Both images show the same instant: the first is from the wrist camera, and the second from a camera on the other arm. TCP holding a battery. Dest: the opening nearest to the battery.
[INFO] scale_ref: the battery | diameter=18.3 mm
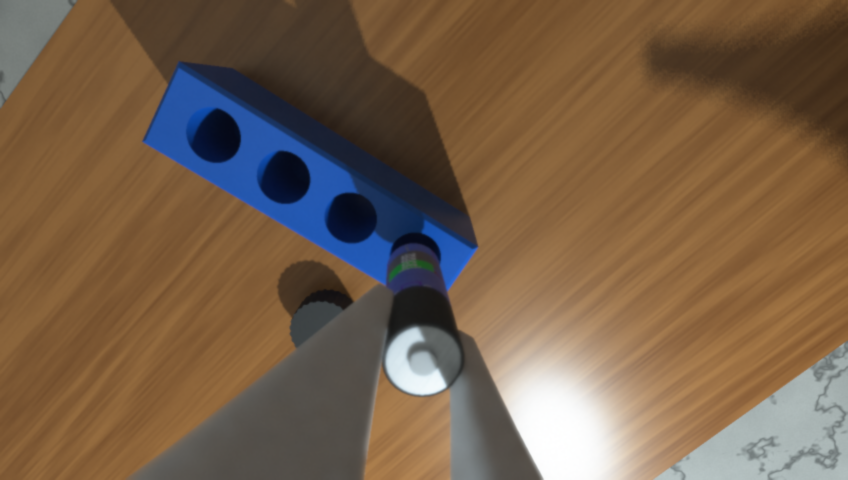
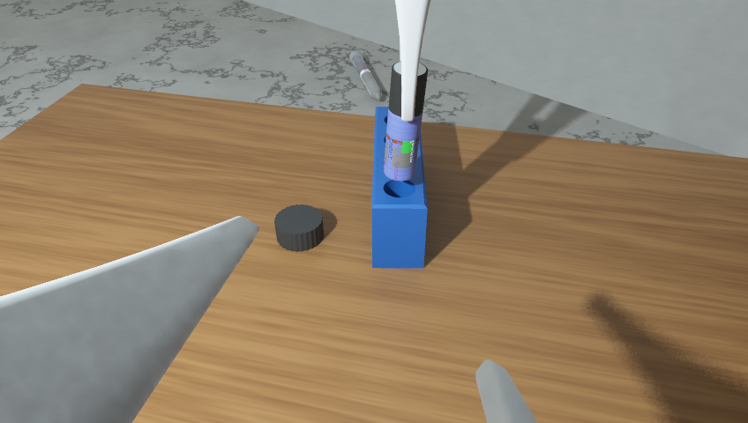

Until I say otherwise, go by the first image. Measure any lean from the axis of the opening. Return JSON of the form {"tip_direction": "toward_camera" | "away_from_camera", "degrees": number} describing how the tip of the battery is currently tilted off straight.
{"tip_direction": "away_from_camera", "degrees": 2}
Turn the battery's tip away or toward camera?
toward
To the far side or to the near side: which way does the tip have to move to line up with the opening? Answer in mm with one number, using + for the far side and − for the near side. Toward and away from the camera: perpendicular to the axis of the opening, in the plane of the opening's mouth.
-0.3
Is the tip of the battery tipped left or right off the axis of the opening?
Left
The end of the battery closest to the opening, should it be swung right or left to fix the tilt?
It should be swung right.
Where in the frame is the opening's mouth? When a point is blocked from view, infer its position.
(415, 257)
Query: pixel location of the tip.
(413, 268)
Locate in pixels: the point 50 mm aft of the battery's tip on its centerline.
(420, 331)
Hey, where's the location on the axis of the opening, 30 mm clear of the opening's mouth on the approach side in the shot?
(411, 287)
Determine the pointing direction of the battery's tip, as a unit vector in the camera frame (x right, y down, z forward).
[-0.05, -0.26, 0.96]
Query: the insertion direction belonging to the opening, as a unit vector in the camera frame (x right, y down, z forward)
[0.02, -0.28, 0.96]
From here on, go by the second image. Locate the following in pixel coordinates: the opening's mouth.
(399, 188)
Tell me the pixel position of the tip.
(399, 171)
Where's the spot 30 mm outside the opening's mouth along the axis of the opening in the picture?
(400, 144)
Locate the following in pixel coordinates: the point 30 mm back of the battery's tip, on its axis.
(403, 127)
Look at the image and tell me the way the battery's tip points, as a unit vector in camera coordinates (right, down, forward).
[-0.05, 0.76, 0.65]
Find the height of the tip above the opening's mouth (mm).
11.5 mm
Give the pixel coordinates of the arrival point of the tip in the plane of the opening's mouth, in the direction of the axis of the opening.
(398, 188)
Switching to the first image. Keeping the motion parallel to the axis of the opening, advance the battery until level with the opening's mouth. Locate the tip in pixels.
(414, 258)
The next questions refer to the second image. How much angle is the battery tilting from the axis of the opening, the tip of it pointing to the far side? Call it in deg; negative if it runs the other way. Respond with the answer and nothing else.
3
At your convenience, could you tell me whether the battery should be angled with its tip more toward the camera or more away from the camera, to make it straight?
Toward
